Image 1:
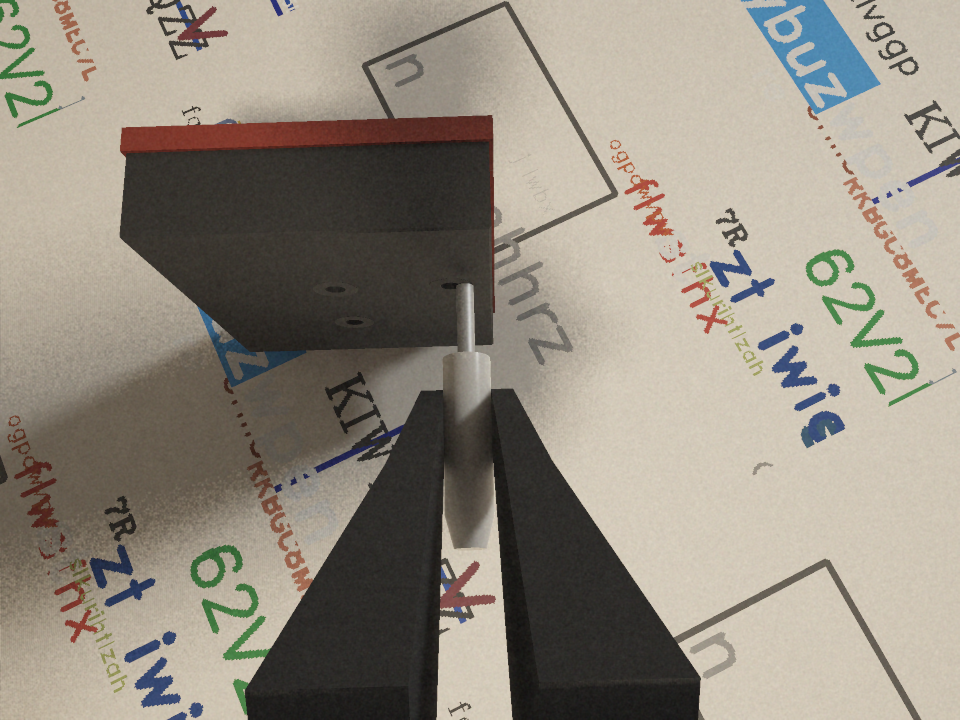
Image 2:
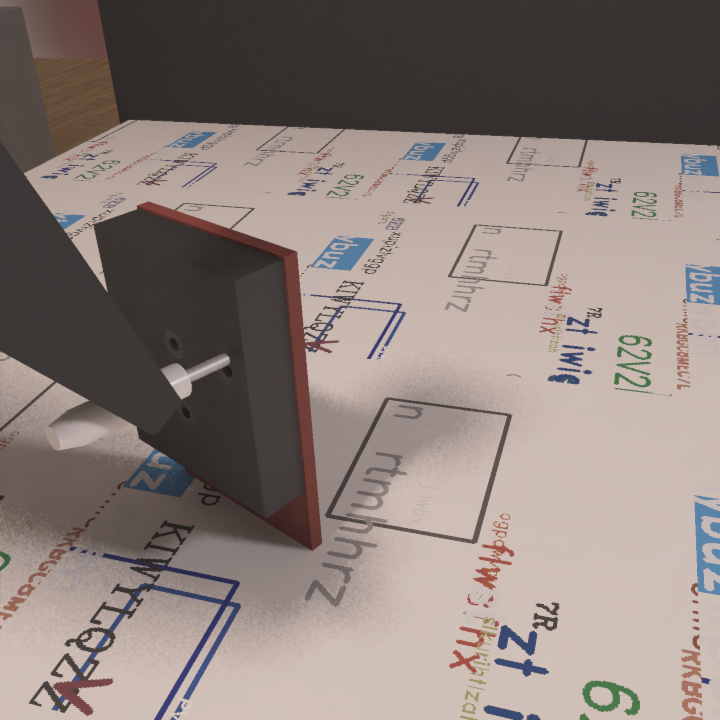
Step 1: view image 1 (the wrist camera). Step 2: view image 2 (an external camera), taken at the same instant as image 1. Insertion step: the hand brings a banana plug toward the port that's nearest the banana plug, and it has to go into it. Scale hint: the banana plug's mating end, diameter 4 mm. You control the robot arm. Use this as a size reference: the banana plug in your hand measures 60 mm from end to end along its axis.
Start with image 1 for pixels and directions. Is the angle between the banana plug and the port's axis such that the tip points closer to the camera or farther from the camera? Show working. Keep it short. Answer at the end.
If it were straight, the banana plug would be seen about 71° from end-on
It's seen about 68° from end-on
Its rear end leans 71 - 68 = 3° closer to the camera, so its tip points farther from the camera
So: Farther

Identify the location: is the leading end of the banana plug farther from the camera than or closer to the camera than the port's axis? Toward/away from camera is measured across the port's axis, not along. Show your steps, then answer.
Image 1: tip at (464, 284), port at (450, 285)
Image 2: tip at (227, 358), port at (227, 370)
Let g be the gap along the axis, d the offset away from image 1's camera, and s the offset to the right in image 1
s ≈ 3.3 mm
In image 1 it looks -0.3 mm out along the axis: 0.95 g + 0.33 d = -0.3
In image 2 it looks -3.3 mm across the axis (down is positive): 0.78 d + 0.62 s = -3.3
Solving: g = 2.1 mm, d = -6.9 mm
So: Closer

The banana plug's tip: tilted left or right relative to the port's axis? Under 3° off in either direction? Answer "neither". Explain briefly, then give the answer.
Tip at (464, 284)
50 mm back along its center line: (469, 502)
If it were straight, that would be at (469, 503)
The difference has a component of 0.4 px left
At about 4.66 px/mm, that's 0.4 / 4.66 = 0.1 mm
Its rear end leans asin(0.1 / 50) = 0° that way
So: neither
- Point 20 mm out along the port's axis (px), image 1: (452, 367)
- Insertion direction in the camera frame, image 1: [-0.03, -0.97, 0.24]
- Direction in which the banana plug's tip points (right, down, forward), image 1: [-0.02, -0.96, 0.29]
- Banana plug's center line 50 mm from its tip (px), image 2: (85, 423)
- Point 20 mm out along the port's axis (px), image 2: (176, 397)
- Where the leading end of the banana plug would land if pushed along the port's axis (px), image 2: (232, 355)
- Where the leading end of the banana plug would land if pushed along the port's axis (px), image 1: (464, 275)

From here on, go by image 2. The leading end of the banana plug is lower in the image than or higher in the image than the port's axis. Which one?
Higher

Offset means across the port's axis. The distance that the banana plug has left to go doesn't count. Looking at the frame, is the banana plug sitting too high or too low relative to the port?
Too high

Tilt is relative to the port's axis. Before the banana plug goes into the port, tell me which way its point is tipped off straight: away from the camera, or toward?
Away

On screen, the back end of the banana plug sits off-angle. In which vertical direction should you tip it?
Down
